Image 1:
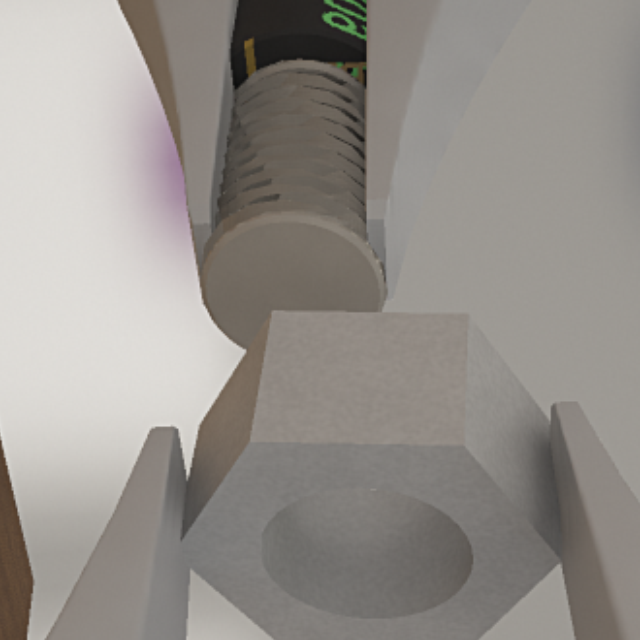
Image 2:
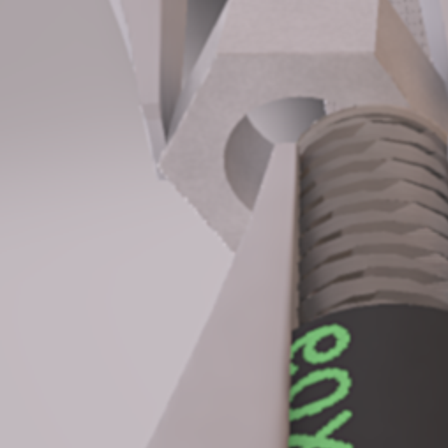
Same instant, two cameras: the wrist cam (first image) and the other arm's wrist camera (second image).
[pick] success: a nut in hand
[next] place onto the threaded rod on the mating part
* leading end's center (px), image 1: (378, 426)
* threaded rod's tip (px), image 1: (293, 295)
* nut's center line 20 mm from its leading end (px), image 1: (366, 554)
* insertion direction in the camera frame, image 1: [-0.04, -0.69, 0.72]
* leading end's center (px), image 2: (305, 166)
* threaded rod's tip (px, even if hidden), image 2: (374, 168)
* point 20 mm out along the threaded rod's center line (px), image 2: (369, 83)
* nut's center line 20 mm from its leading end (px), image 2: (315, 96)
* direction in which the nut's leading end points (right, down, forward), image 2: [0.01, 0.59, -0.81]
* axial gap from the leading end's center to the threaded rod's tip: 13.8 mm
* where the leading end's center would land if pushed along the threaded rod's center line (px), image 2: (304, 228)
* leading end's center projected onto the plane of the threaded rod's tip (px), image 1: (378, 355)
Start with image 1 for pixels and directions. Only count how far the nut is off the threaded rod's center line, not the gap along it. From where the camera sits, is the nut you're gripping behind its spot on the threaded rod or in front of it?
Behind
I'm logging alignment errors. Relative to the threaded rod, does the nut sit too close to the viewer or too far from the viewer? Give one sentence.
It sits too far from the viewer.
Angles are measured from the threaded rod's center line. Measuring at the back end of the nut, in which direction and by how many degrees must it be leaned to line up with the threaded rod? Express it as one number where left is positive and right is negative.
-3.5°
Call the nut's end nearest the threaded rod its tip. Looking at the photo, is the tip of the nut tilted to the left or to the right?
To the right.
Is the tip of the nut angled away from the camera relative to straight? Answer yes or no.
no
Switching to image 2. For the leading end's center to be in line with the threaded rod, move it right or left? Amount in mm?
right, 9.7 mm
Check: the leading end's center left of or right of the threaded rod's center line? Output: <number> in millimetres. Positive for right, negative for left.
-9.7
